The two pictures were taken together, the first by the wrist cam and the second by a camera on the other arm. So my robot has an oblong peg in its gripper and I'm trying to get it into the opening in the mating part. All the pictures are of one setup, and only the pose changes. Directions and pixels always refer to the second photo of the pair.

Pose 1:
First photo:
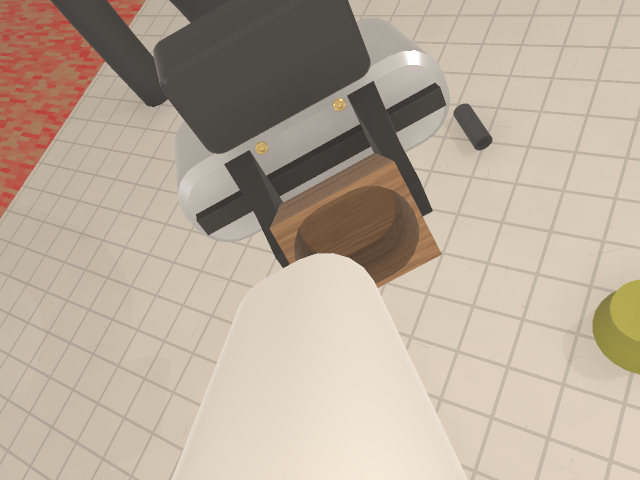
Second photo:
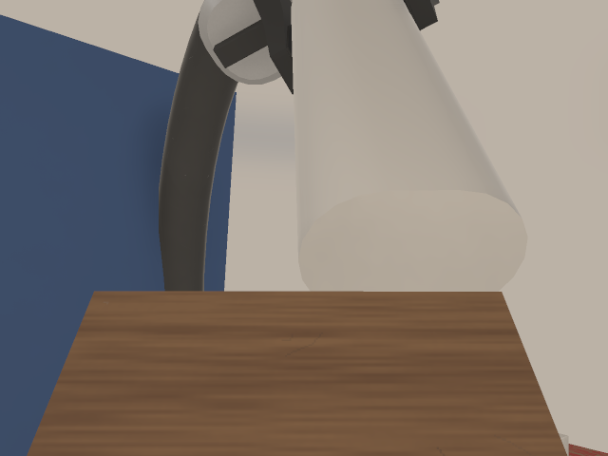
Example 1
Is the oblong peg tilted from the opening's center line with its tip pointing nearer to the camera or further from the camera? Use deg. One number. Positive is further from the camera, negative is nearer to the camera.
1

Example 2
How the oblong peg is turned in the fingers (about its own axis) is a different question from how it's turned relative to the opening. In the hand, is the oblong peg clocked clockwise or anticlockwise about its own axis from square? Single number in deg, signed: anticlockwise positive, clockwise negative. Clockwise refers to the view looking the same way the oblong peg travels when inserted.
29

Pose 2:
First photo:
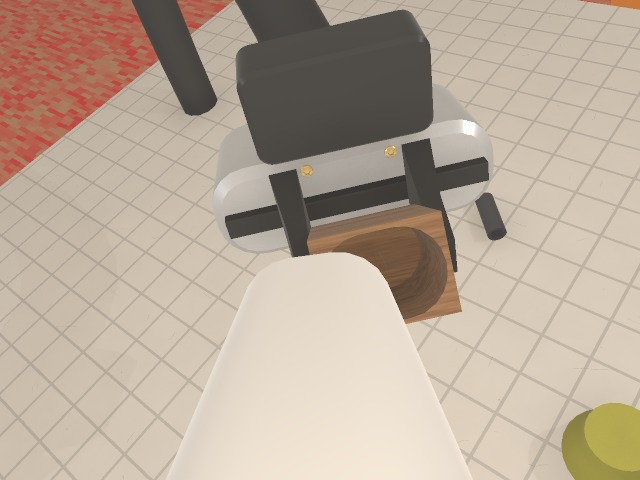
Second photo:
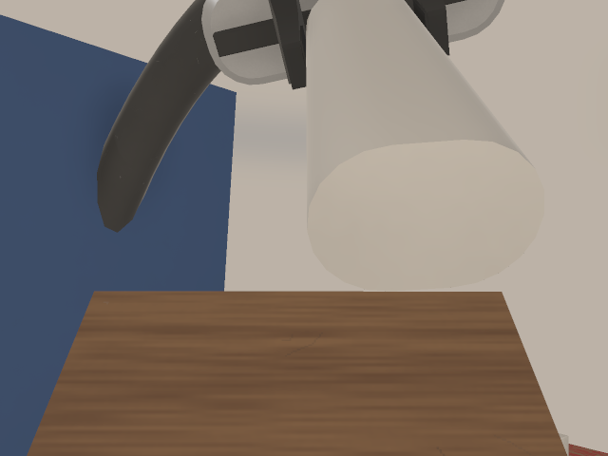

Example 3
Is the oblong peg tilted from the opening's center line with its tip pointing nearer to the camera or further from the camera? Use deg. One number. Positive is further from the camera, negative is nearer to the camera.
-6

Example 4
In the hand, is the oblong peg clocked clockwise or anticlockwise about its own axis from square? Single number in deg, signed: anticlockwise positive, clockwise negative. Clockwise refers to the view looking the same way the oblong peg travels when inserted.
8

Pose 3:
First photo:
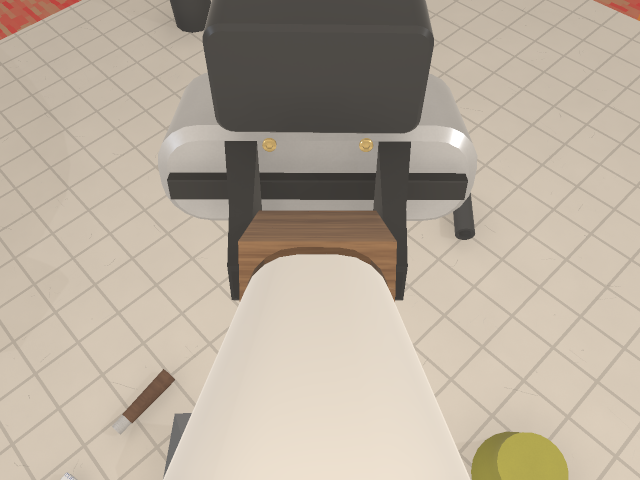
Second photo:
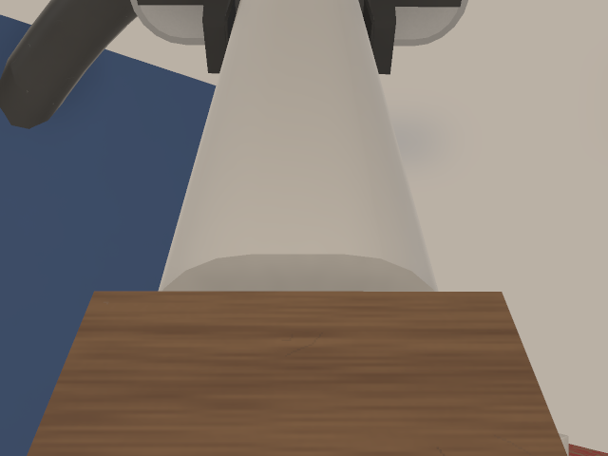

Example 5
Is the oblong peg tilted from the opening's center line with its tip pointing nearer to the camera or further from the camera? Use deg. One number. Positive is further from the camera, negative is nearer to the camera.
0

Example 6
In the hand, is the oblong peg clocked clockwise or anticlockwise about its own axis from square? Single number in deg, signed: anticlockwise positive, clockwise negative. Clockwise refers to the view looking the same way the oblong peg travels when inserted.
0

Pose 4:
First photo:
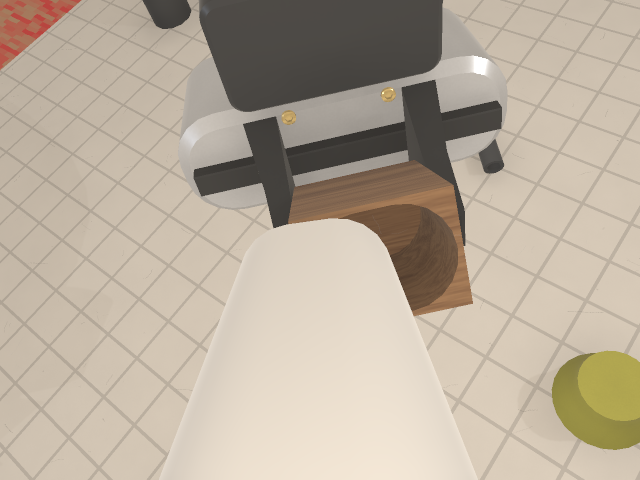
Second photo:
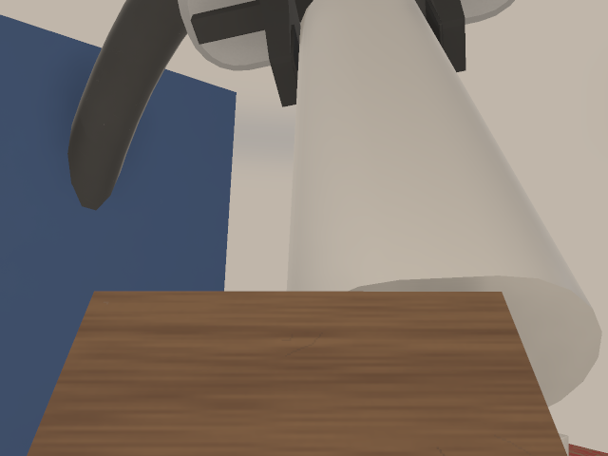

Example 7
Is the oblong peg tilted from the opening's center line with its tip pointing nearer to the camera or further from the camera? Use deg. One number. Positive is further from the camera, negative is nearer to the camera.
-2

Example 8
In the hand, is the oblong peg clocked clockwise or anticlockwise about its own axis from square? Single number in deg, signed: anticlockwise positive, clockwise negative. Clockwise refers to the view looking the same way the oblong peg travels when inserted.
8

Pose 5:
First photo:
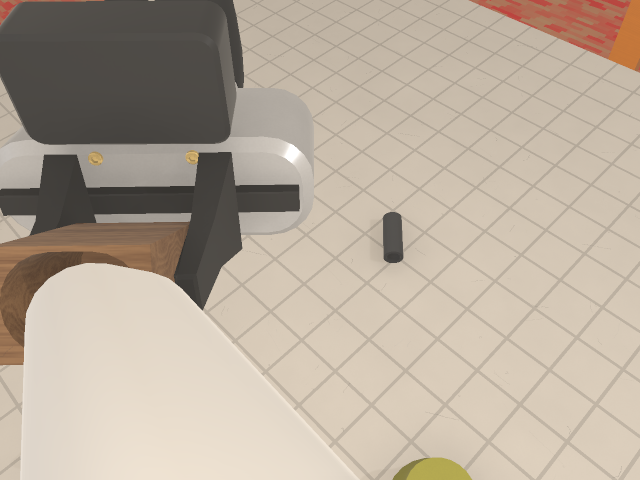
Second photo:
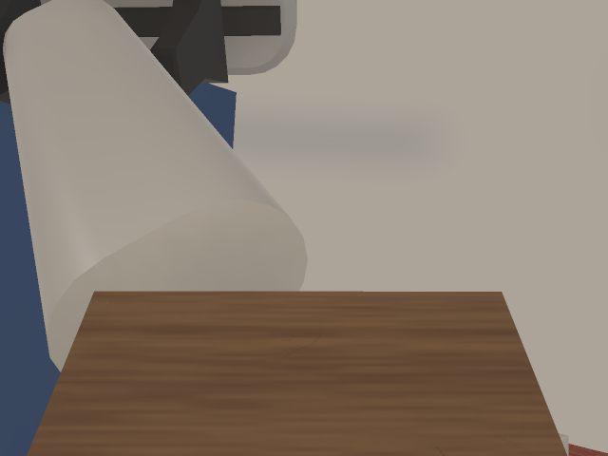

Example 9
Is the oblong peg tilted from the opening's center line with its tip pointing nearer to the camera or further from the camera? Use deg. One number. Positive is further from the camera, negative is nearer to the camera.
-7

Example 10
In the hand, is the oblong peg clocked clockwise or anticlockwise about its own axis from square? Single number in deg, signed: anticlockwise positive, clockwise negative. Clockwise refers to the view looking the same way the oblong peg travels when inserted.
-17

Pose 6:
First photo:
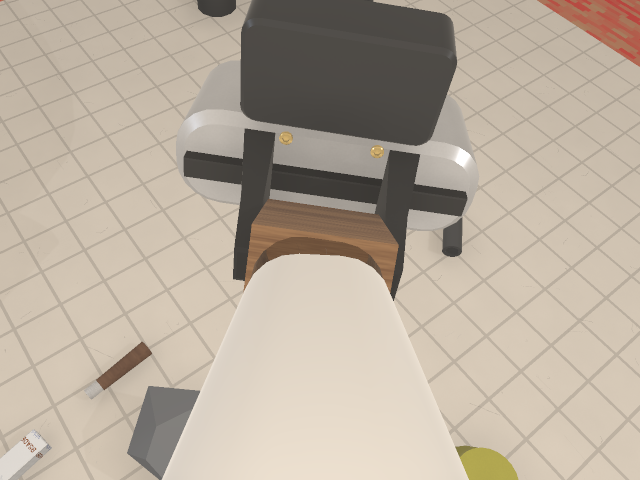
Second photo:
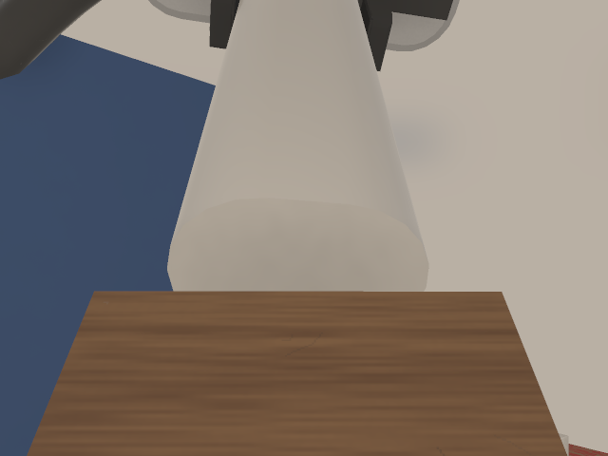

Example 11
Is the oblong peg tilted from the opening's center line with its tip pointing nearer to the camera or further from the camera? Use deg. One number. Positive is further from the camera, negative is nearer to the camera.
0

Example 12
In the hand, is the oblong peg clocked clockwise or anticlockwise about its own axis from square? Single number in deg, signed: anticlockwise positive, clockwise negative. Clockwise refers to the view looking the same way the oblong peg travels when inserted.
-3
